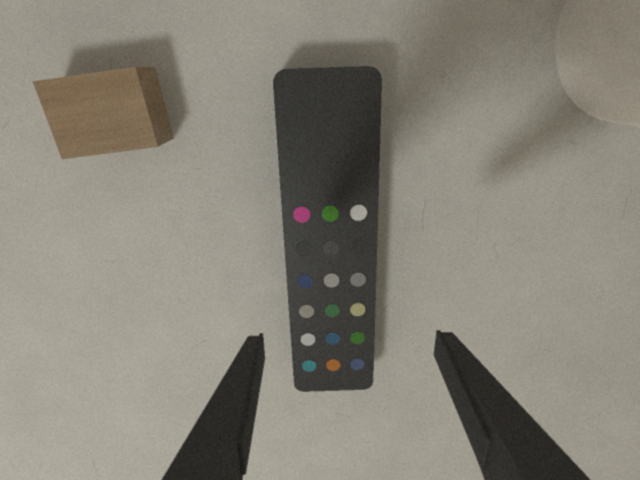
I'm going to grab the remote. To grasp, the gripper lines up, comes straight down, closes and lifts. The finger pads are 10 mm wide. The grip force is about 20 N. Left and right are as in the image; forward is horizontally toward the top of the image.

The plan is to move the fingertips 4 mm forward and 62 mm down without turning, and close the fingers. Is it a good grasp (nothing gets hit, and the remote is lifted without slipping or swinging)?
Yes
